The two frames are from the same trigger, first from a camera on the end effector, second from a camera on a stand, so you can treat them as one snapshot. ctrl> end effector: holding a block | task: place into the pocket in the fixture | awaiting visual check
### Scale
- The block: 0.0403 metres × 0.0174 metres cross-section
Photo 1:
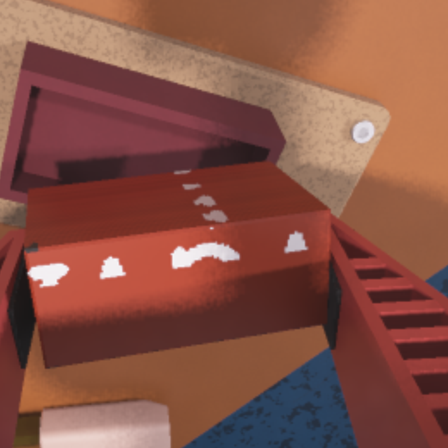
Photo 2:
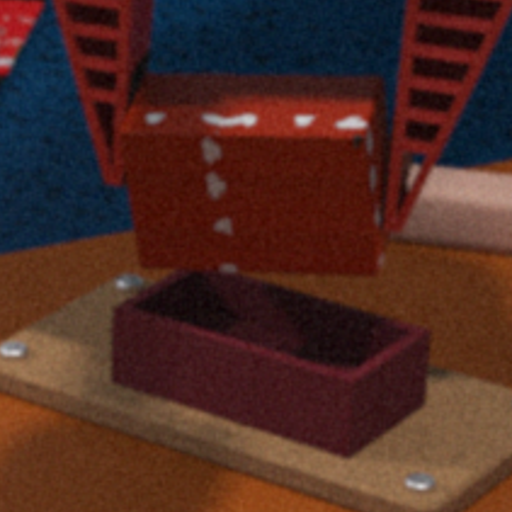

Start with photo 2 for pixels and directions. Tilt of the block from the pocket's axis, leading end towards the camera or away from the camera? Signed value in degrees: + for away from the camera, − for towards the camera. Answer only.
+12
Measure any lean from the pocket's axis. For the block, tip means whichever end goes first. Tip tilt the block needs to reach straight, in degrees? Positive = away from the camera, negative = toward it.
-12°
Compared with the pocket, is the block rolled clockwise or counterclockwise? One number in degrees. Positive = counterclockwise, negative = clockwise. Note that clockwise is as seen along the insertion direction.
+20
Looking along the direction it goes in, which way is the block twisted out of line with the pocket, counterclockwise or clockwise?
It's twisted 20° counterclockwise out of line.
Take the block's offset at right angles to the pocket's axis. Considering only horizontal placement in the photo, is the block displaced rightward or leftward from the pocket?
It's displaced leftward.
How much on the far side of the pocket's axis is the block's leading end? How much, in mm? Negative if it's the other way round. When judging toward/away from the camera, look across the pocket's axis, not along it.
+4.4
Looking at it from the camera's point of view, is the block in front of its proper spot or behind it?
behind
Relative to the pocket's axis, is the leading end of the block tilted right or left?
right
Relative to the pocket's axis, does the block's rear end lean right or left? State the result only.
left
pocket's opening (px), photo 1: (140, 169)
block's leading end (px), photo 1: (156, 223)
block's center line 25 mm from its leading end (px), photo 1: (183, 281)
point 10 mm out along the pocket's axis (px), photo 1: (144, 197)
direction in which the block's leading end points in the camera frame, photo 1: [-0.20, -0.39, 0.90]
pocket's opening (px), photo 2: (270, 318)
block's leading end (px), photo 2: (268, 243)
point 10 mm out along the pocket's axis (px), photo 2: (272, 264)
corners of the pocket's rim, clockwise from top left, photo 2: (130, 306), (197, 267), (412, 331), (348, 374)
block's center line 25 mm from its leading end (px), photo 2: (252, 118)
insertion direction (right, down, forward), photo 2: [0.01, 0.87, 0.49]
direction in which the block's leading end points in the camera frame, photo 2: [0.16, 0.75, 0.64]
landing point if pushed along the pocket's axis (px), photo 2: (265, 307)
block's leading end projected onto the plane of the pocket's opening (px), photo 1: (151, 188)
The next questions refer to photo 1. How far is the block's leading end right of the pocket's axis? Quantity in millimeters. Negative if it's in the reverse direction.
+1.5
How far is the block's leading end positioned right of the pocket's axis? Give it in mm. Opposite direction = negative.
+1.5
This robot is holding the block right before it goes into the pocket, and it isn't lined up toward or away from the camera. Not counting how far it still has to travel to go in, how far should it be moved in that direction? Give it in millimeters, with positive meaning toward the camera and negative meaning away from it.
+4.2 mm
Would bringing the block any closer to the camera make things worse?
No
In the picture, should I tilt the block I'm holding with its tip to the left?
No
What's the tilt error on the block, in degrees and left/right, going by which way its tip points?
6° left
